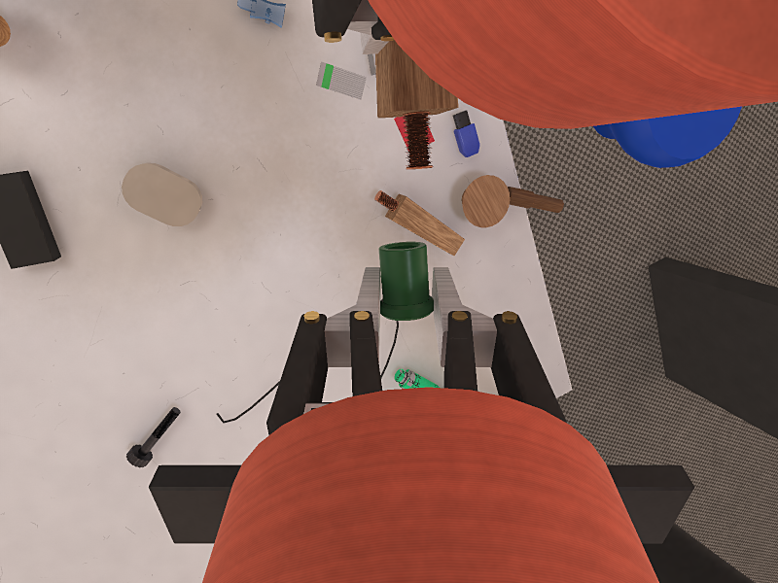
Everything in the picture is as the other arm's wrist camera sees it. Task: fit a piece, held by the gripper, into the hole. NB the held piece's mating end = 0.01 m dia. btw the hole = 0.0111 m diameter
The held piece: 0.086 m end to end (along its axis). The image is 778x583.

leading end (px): [419, 168]
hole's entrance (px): [402, 245]
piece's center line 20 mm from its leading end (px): [416, 108]
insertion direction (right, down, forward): [0.08, 0.96, 0.27]
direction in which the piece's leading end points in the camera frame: [0.08, 0.96, 0.27]
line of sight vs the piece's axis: 89°
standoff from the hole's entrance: 25.7 mm
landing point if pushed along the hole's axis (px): [423, 240]
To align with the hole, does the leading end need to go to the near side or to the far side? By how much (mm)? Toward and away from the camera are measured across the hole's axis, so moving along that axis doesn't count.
7.2 mm to the near side
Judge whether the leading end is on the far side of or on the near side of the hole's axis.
far side
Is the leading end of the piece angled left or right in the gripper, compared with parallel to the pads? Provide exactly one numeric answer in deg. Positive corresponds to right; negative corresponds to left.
0
